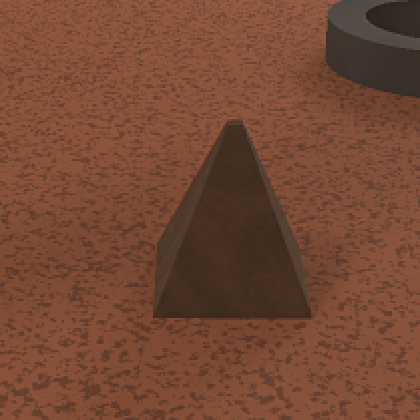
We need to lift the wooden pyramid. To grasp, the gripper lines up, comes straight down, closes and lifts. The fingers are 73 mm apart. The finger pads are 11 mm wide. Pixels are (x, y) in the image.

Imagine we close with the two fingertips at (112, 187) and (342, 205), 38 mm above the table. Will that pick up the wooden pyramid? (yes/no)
no
